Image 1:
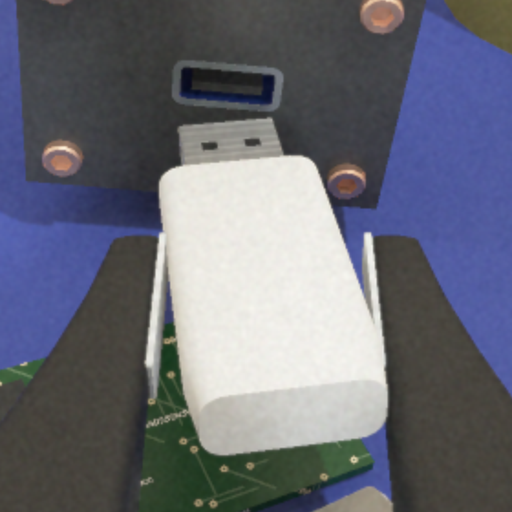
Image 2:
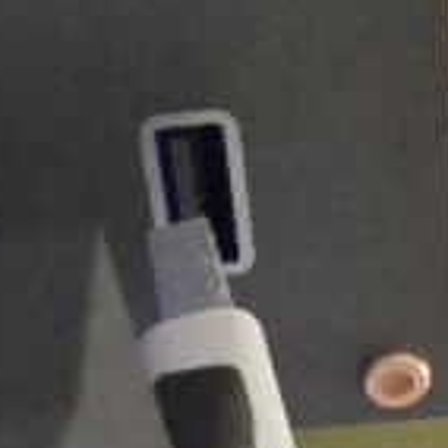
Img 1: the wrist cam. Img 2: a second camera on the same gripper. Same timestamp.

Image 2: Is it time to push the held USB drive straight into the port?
Not yet. Swing the held USB drive's rear end 9 degrees left and 7 degrees toward the camera, pivoting on its tip. Roll it 6 degrees clockwise, as seen from its rear end. Then slide it straight in.
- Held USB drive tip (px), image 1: (225, 136)
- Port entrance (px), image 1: (227, 86)
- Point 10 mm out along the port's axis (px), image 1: (225, 131)
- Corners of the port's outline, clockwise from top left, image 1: (181, 66), (276, 74), (271, 105), (179, 97)
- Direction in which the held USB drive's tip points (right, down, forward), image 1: [-0.15, -0.54, 0.83]
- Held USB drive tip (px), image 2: (192, 281)
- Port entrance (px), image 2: (198, 197)
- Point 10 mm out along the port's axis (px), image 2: (197, 275)
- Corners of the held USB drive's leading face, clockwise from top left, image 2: (142, 229), (205, 212), (240, 330), (181, 345)
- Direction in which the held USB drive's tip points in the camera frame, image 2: [-0.17, -0.74, 0.65]
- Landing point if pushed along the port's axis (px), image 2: (194, 199)
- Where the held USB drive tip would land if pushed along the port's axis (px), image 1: (228, 88)
